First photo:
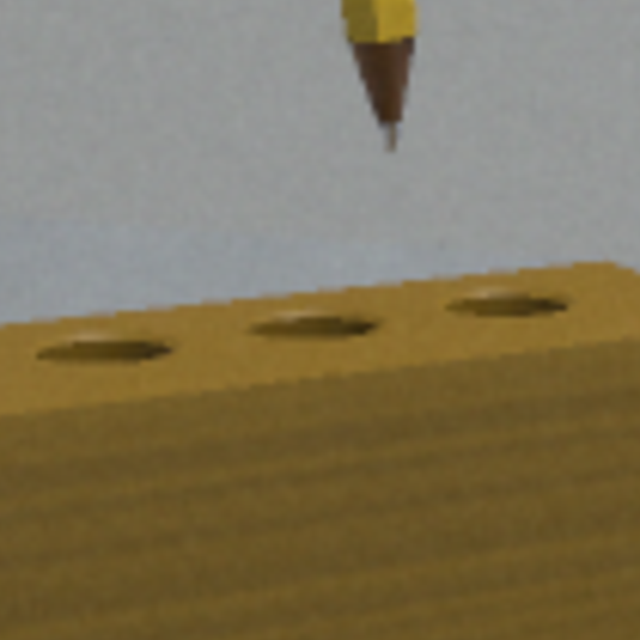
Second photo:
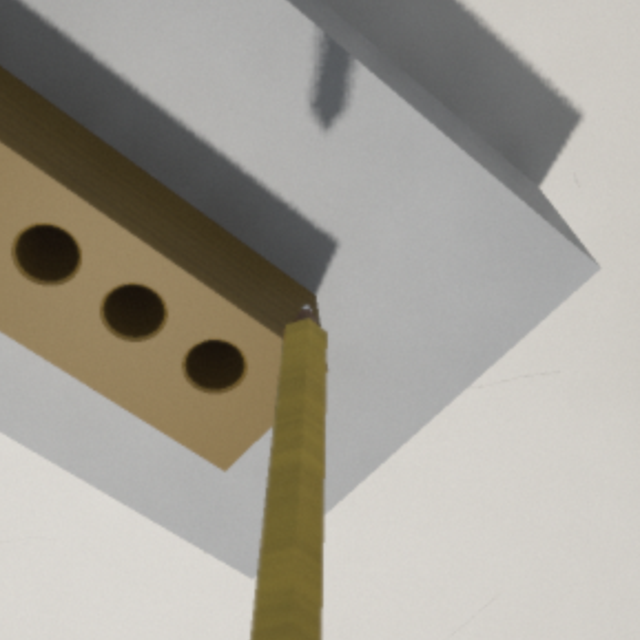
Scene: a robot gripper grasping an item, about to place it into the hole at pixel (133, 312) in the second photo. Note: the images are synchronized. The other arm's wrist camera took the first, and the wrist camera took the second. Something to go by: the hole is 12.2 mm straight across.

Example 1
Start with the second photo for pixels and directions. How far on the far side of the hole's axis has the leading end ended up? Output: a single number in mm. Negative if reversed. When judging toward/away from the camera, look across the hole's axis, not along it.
-8.8
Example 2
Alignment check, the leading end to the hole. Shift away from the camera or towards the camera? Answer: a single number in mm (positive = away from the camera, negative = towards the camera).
8.8
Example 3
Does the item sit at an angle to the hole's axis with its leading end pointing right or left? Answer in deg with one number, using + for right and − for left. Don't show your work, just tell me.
6
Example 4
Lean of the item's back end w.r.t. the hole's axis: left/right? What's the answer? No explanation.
left
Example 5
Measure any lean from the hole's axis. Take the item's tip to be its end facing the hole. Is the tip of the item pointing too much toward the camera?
No
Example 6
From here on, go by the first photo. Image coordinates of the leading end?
x=391, y=150
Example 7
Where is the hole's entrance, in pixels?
x=313, y=323
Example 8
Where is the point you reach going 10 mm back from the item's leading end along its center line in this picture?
x=383, y=56
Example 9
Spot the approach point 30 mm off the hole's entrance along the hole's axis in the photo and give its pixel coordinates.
x=311, y=9
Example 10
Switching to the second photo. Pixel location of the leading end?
x=306, y=307
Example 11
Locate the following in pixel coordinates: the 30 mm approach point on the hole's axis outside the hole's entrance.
x=117, y=399
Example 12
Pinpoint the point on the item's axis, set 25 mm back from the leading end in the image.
x=302, y=376
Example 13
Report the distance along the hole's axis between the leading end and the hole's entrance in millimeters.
11.2 mm
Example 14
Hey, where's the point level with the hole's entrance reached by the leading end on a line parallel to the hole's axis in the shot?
x=302, y=279
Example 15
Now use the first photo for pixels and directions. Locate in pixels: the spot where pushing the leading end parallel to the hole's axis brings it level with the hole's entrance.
x=391, y=255
